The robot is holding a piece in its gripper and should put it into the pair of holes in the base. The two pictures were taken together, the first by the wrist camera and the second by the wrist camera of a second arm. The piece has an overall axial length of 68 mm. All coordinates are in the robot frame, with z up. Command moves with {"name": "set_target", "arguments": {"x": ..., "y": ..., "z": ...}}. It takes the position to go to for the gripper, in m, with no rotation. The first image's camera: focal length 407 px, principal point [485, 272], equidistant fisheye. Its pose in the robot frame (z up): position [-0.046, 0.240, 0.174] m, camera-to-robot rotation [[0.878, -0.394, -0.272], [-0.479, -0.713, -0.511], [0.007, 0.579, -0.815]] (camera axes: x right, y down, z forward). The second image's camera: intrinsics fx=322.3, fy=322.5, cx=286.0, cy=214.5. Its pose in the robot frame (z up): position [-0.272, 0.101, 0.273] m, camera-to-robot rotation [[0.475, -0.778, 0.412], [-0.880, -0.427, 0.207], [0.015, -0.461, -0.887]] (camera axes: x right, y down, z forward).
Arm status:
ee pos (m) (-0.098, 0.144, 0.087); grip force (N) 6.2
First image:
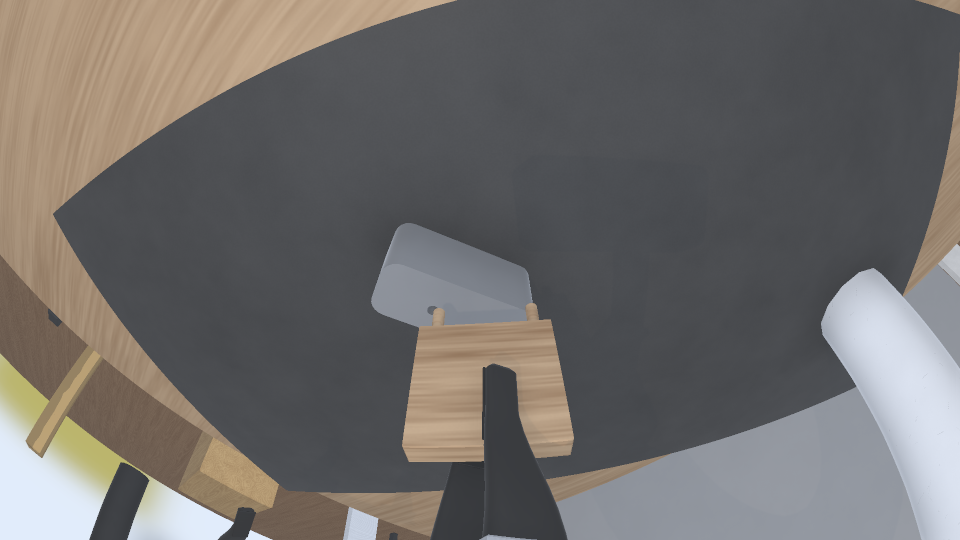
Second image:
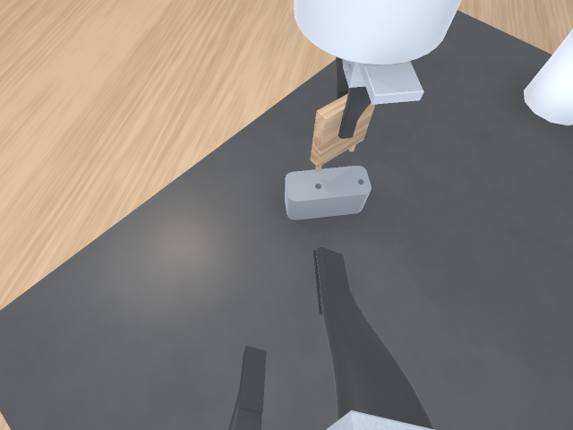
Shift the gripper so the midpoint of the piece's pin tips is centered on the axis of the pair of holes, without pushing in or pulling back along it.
{"name": "set_target", "arguments": {"x": -0.112, "y": 0.131, "z": 0.087}}
